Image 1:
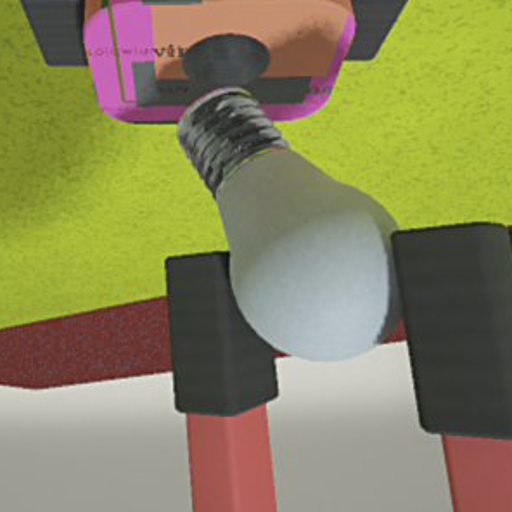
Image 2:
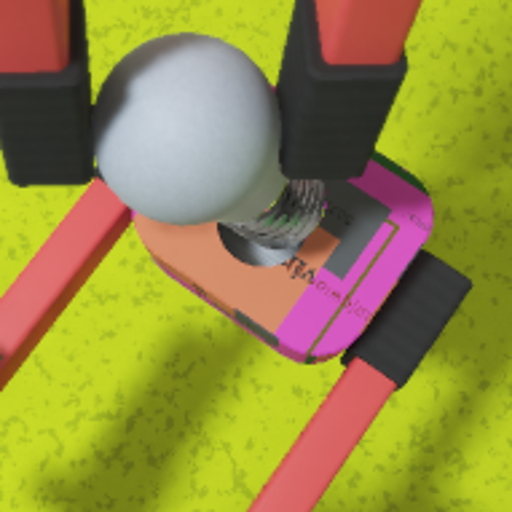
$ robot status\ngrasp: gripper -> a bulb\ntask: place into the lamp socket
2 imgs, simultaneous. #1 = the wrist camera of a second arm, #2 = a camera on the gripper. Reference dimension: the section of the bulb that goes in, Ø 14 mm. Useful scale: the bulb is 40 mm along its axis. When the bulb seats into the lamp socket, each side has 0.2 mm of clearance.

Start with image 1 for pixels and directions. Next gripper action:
Swing the bulb's rear end 25° left and 7° to the far side, pivoting on its leading end. Move the bulb 2 mm right and 2 mm to the near side. Then slide it straight in.
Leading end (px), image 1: (214, 117)
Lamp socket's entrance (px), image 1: (225, 62)
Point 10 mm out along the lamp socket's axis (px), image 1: (229, 114)
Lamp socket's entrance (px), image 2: (263, 221)
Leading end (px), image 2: (283, 206)
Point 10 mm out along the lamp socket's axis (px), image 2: (263, 206)
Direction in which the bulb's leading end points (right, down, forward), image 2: [0.53, 0.24, 0.81]
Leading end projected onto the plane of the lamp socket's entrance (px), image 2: (282, 220)
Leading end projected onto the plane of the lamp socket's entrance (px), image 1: (211, 69)
